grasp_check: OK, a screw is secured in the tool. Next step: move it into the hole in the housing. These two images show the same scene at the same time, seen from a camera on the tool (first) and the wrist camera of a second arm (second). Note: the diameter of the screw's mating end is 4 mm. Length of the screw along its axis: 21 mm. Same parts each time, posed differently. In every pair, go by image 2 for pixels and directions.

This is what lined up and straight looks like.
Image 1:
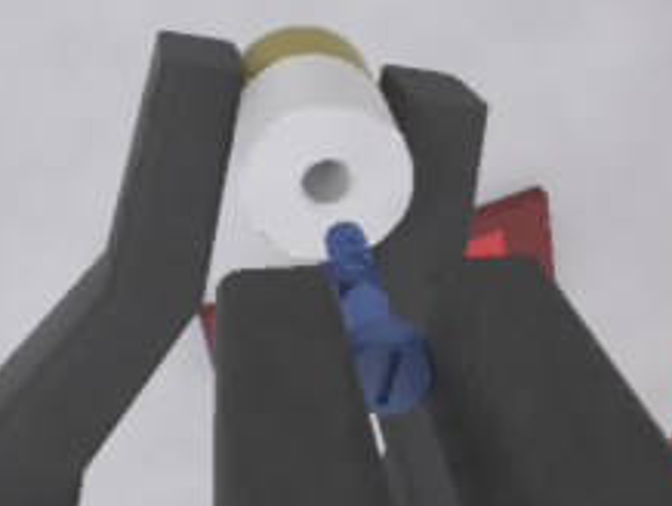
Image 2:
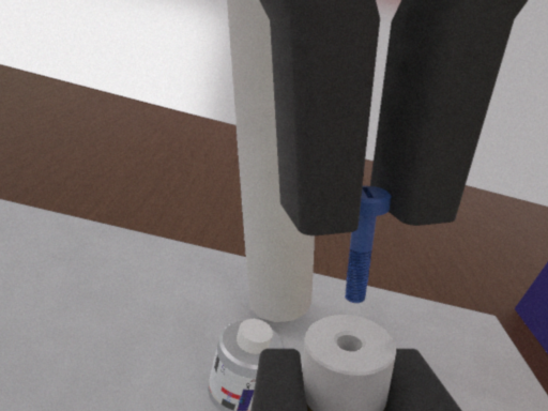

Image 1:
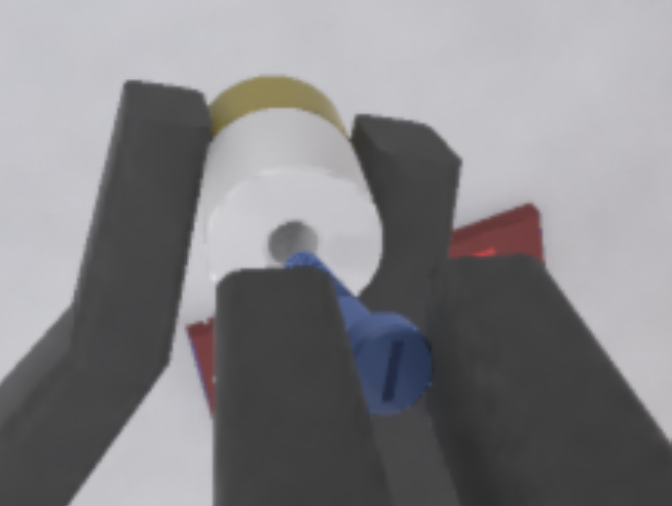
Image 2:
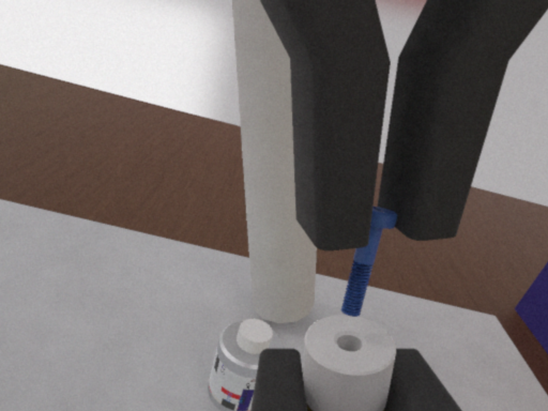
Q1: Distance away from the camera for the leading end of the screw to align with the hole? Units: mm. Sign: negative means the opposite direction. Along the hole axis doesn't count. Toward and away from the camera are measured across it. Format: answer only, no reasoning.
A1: -1.2
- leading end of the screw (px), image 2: (350, 312)
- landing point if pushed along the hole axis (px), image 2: (347, 336)

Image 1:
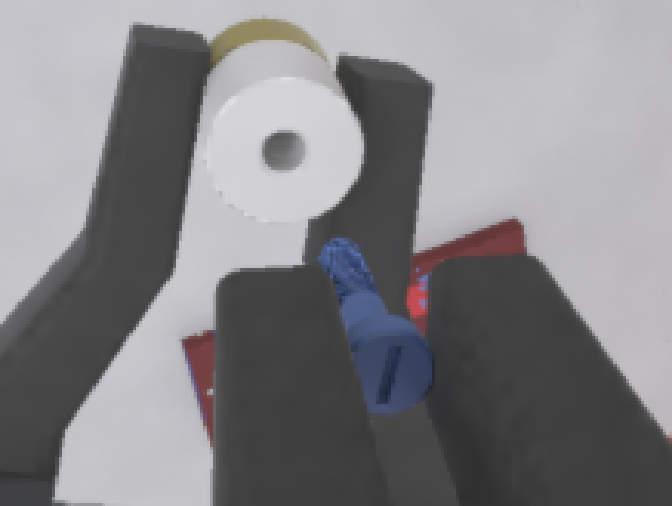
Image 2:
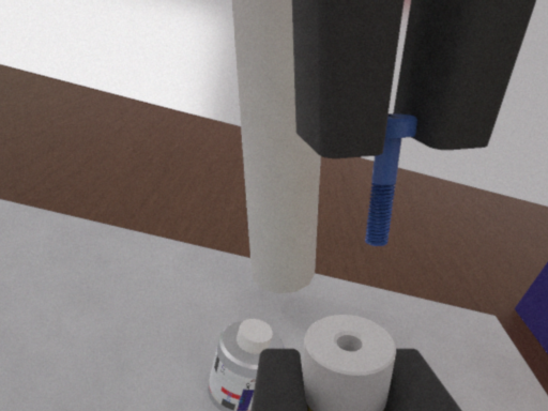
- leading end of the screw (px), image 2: (376, 242)
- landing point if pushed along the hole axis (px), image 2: (362, 341)

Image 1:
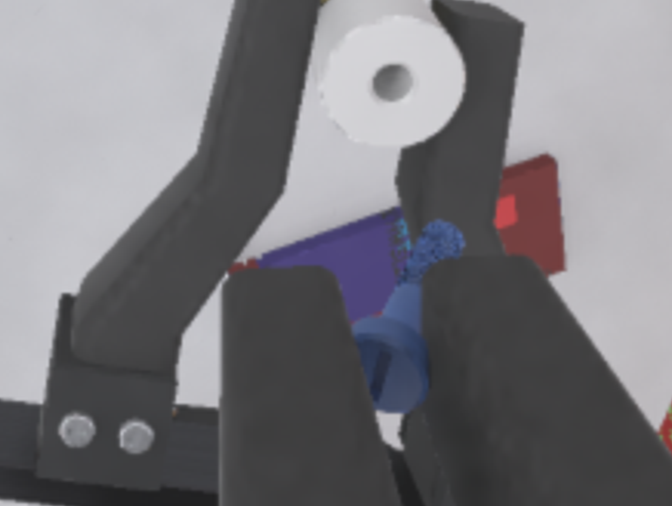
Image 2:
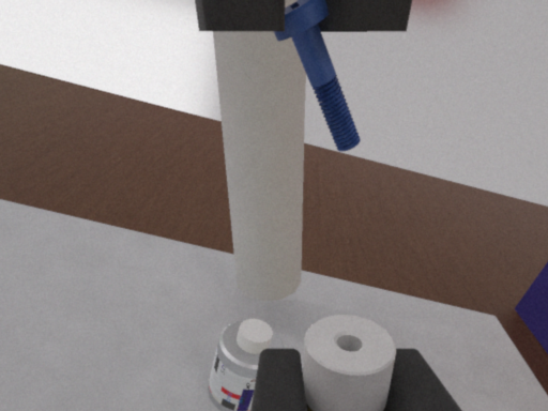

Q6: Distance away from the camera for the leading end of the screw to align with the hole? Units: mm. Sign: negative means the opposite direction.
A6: 0.0
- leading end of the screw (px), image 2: (348, 144)
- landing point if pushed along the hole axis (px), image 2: (331, 338)
